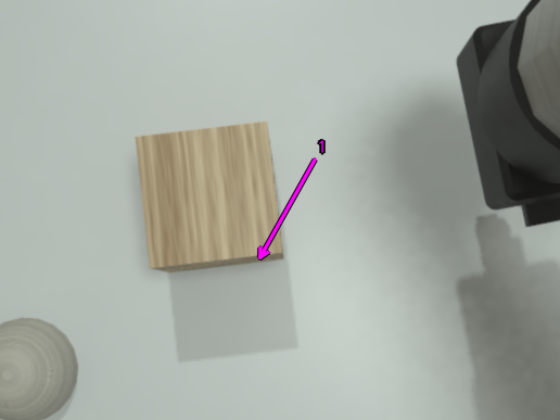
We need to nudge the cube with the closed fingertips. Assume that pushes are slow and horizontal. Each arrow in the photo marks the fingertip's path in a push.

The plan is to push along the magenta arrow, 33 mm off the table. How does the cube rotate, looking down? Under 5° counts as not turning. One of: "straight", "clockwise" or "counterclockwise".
clockwise
